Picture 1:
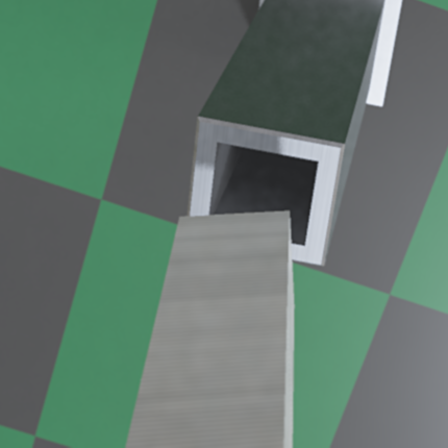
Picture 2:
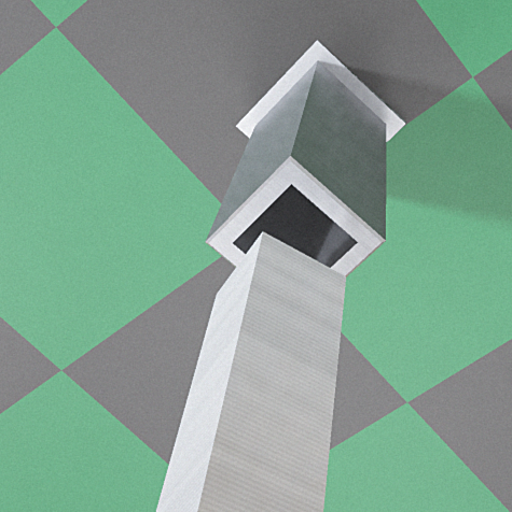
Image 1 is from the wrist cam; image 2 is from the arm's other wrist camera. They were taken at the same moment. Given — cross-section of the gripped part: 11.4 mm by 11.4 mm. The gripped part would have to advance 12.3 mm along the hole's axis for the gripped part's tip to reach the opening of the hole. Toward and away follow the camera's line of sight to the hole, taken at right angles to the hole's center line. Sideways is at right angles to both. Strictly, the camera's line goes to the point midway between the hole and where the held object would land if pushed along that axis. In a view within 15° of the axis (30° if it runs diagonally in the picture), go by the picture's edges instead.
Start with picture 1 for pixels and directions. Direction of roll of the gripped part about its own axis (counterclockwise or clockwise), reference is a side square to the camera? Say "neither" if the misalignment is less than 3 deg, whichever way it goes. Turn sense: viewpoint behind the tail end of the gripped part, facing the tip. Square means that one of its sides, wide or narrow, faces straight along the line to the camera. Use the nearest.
Counterclockwise

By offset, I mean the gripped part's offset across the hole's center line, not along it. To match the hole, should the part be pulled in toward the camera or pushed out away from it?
Pulled in

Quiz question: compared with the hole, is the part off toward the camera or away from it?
Away from it

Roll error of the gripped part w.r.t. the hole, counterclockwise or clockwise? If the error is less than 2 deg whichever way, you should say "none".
Counterclockwise

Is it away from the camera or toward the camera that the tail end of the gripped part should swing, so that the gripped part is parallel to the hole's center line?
Away

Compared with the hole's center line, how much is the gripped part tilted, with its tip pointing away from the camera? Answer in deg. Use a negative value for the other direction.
8

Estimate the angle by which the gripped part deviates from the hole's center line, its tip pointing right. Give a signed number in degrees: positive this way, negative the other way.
-7
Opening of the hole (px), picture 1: x=262, y=195
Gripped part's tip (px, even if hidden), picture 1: x=238, y=259
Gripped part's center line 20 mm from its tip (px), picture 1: x=226, y=366
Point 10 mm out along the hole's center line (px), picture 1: x=243, y=241
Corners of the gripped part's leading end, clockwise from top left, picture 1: x=186, y=218, x=284, y=213, x=288, y=297, x=193, y=303
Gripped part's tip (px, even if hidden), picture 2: x=281, y=282
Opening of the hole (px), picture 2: x=294, y=242
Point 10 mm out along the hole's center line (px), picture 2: x=287, y=277
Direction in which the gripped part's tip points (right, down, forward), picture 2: [0.06, -0.57, 0.82]
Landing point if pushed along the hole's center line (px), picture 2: x=291, y=239
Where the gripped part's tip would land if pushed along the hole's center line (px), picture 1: x=261, y=200
